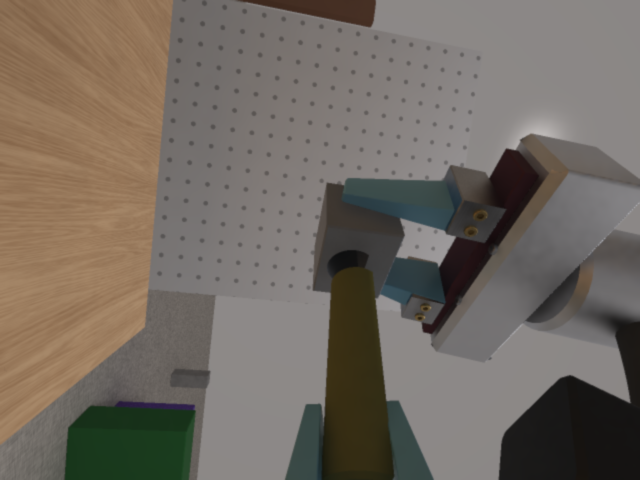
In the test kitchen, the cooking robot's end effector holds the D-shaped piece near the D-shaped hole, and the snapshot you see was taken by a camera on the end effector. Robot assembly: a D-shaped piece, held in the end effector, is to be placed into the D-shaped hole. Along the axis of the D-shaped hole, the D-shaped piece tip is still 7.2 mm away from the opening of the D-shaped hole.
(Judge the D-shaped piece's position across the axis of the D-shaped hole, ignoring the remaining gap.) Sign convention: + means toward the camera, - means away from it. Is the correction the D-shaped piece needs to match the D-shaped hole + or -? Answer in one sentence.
The correction is +.
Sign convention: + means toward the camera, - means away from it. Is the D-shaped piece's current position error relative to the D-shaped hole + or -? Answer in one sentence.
The error is -.
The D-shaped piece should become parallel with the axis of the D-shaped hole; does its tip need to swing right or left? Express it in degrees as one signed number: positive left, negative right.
2.0
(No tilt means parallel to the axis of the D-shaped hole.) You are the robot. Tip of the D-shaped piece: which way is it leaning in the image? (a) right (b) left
a
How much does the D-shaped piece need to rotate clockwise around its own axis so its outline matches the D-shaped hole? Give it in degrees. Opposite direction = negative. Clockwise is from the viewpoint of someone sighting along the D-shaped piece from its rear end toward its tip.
5.1
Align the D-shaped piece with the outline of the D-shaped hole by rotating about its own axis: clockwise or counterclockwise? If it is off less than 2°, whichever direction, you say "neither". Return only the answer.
Clockwise
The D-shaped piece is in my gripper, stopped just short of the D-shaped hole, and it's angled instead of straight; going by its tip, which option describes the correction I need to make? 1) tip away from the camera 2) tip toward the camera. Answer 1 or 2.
2
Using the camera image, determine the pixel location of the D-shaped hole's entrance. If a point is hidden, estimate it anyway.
[350, 267]
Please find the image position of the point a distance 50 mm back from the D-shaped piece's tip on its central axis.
[359, 401]
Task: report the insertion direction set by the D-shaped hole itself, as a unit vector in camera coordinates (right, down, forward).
[0.02, -0.64, 0.77]
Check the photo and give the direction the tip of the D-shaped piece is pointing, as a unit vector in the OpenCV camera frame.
[0.06, -0.59, 0.81]
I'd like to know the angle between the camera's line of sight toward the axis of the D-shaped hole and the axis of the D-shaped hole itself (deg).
45.1°
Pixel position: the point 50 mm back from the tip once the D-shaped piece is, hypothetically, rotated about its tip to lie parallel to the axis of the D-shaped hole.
[366, 407]
